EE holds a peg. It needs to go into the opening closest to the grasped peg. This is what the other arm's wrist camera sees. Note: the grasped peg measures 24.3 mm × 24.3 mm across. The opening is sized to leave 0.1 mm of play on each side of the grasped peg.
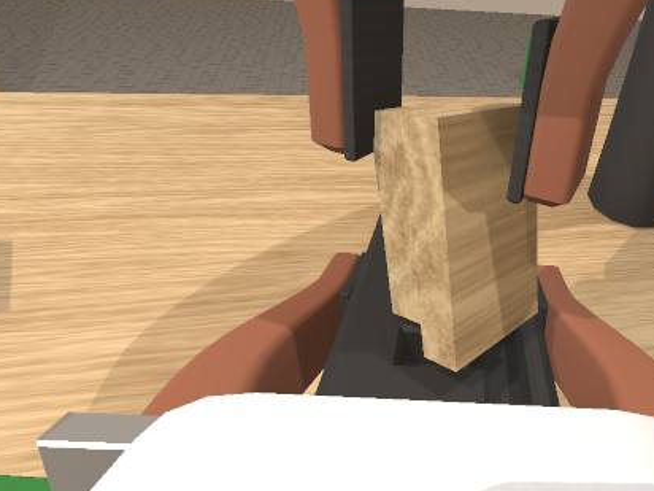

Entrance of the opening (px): (464, 347)
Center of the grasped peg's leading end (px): (451, 320)
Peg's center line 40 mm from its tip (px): (435, 110)
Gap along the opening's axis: 4.3 mm
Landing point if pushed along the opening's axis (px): (450, 337)
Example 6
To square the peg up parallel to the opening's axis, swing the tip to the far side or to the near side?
Far side
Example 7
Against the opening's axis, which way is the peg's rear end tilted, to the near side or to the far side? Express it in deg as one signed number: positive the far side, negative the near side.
10
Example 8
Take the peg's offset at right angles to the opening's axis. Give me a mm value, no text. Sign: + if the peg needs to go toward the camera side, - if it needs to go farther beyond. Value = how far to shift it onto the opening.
2.7
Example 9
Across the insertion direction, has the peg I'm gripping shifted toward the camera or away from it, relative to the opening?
It has shifted away from the camera.
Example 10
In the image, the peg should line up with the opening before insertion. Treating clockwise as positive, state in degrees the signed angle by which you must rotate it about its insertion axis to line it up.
-41°
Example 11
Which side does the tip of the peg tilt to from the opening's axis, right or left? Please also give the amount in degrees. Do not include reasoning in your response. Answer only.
Right, 8 deg
